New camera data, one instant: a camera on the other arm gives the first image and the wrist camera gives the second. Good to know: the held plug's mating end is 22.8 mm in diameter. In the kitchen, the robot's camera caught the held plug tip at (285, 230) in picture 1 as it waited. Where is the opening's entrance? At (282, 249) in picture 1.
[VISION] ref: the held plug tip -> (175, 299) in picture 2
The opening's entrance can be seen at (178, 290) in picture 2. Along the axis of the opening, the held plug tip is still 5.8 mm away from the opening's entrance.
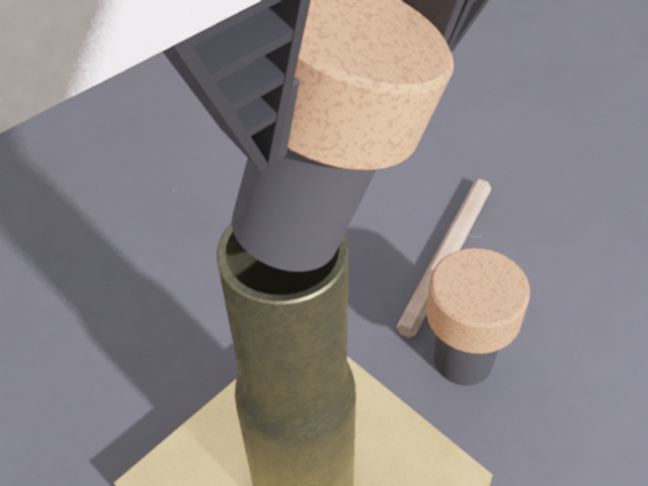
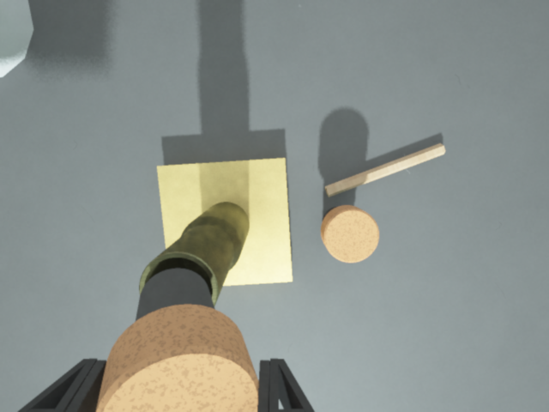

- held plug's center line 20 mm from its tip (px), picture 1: (314, 152)
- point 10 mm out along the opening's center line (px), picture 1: (279, 216)
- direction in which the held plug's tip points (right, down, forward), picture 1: [-0.30, 0.69, 0.66]
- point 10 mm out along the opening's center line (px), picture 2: (169, 303)
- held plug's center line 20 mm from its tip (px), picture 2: (178, 338)
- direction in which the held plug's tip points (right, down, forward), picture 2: [-0.30, -0.26, 0.92]
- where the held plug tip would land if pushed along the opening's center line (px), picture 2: (180, 292)
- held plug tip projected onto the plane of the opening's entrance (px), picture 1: (286, 248)
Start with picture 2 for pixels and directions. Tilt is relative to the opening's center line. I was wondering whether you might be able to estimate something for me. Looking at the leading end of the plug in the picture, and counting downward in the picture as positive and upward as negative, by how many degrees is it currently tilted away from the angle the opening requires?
-8°
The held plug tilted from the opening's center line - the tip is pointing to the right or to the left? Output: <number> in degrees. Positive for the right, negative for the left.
-18
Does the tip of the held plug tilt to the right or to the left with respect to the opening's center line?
left
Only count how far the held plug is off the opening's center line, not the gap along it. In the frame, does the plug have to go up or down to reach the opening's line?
It has to go up in the frame.
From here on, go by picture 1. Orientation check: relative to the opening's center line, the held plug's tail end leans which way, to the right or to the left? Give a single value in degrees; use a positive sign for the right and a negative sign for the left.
+19
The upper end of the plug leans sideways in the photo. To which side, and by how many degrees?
Right, 19°
